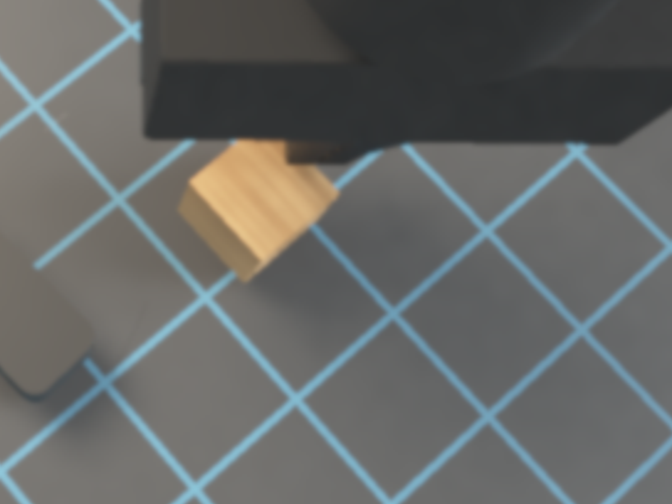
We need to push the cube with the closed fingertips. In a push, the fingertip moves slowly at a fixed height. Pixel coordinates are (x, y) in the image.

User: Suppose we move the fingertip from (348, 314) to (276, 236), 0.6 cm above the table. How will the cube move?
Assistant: It slides along with almost no turn.
